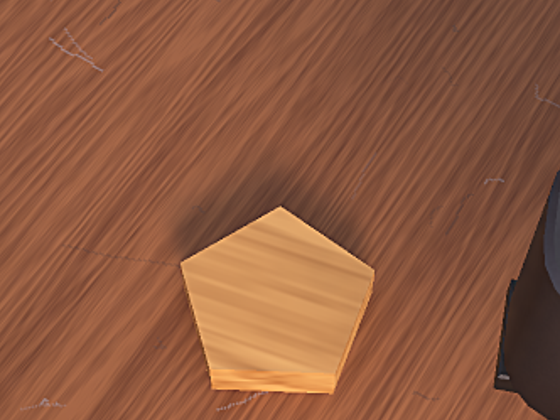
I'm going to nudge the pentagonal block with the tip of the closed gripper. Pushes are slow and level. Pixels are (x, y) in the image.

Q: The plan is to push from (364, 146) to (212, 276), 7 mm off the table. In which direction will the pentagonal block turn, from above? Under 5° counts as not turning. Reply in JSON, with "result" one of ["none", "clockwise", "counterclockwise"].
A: {"result": "counterclockwise"}
